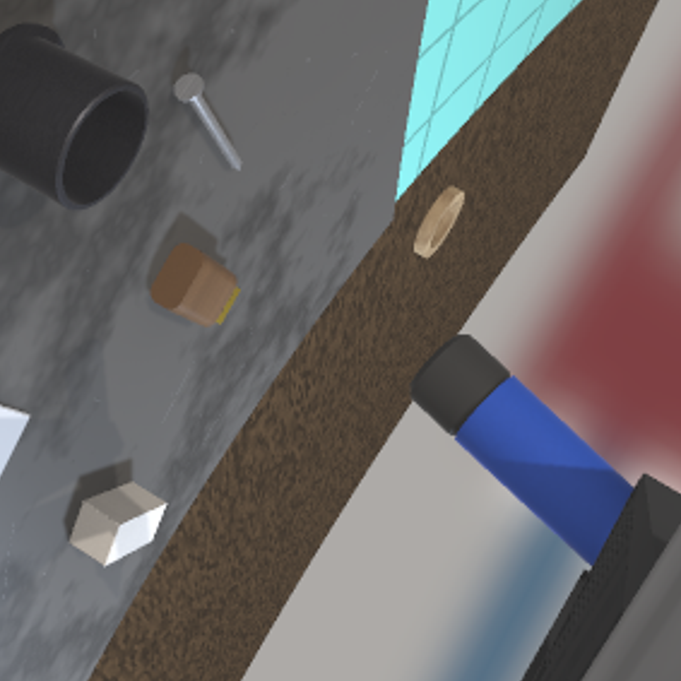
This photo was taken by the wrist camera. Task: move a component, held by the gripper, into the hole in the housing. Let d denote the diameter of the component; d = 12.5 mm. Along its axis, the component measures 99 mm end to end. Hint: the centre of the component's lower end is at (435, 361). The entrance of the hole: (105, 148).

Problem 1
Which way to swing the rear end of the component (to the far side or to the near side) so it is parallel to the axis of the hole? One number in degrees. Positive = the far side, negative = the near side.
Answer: 4
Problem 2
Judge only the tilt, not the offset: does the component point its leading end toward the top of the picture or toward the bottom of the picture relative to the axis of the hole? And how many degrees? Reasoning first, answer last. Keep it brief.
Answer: Leading end at (435, 361)
30 mm back along its center line: (587, 503)
If it were straight, that would be at (615, 464)
The difference has a component of 47.5 px toward the bottom of the picture
At about 6.97 px/mm, that's 47.5 / 6.97 = 6.8 mm
Its rear end leans asin(6.8 / 30) = 13° that way, so its leading end points toward the top of the picture
=> Up, 13 degrees
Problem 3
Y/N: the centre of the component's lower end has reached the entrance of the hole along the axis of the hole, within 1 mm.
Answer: No
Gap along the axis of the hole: 64.9 mm
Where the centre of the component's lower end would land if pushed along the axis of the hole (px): (93, 171)
